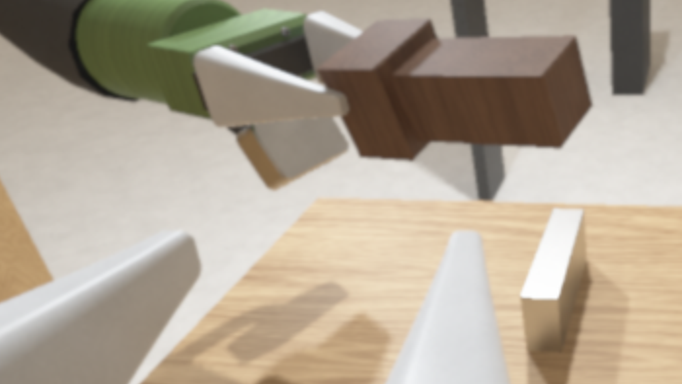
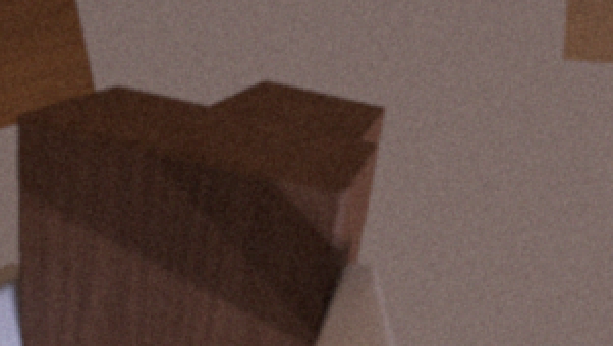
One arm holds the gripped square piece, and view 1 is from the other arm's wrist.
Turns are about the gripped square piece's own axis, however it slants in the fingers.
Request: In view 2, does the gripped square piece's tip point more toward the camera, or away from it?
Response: Away
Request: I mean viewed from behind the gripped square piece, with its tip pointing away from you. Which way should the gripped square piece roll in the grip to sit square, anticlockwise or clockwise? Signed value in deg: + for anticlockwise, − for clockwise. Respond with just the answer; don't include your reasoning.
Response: 11.8
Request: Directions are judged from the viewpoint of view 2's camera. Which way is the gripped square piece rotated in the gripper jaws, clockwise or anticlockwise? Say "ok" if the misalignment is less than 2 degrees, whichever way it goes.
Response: Clockwise
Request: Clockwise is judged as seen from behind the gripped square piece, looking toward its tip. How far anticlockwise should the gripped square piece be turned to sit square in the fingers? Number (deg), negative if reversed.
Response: 11.8
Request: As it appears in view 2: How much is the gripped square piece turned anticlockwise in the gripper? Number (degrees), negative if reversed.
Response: -11.8
